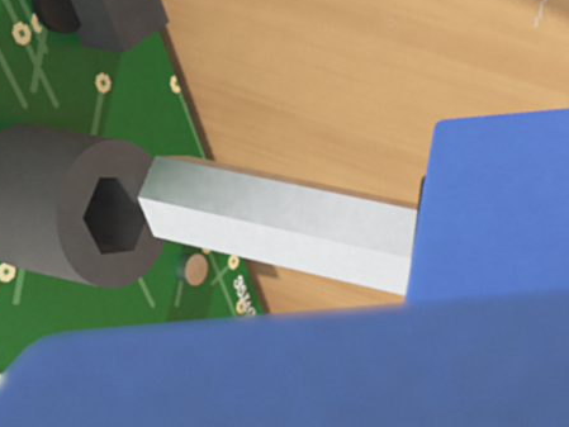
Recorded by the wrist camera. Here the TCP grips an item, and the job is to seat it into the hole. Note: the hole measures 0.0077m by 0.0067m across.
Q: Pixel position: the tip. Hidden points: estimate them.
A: [166, 194]
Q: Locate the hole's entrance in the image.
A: [117, 215]
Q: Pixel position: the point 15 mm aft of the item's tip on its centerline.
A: [323, 229]
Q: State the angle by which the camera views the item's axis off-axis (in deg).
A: 50
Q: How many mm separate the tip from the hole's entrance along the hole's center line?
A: 7.5 mm
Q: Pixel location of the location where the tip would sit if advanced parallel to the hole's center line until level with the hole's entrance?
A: [94, 180]
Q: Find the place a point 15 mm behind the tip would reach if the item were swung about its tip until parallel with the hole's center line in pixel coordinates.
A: [322, 224]
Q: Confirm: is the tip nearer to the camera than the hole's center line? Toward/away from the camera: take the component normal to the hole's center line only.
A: Yes
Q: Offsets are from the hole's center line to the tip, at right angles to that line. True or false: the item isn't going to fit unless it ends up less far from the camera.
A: False
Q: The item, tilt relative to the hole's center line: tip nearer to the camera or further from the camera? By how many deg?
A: 1° nearer
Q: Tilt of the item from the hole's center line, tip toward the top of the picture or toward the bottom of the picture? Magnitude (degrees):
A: 1° up
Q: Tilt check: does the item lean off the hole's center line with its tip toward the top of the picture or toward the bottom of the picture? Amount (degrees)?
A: 1° up
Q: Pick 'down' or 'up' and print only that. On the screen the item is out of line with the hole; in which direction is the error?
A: up
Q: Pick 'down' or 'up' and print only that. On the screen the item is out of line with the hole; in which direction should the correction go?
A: down
